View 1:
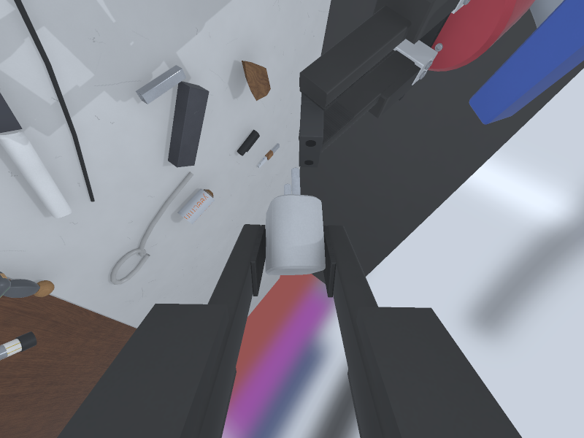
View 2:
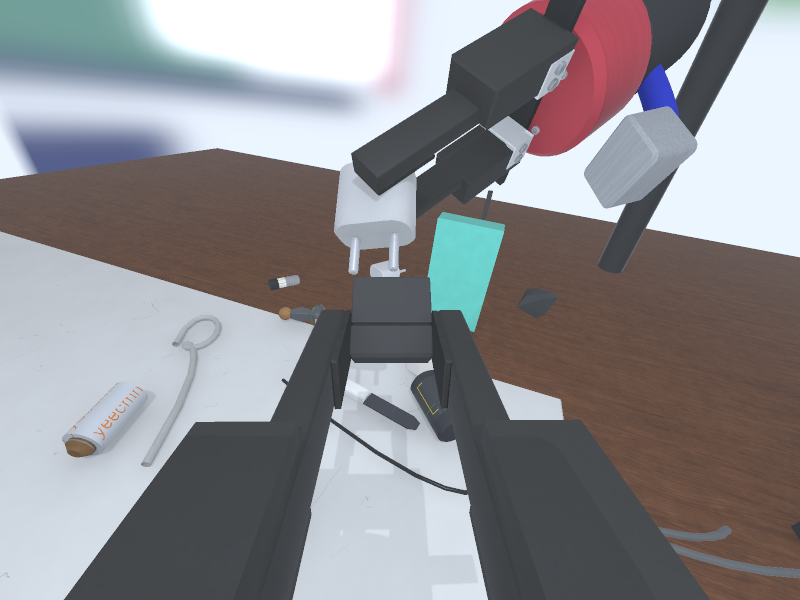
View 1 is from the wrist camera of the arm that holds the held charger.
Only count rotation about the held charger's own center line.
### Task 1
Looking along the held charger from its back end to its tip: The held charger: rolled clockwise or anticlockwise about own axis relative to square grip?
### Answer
Clockwise
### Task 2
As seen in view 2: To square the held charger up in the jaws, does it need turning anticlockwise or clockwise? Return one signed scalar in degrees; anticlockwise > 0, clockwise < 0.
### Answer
-14
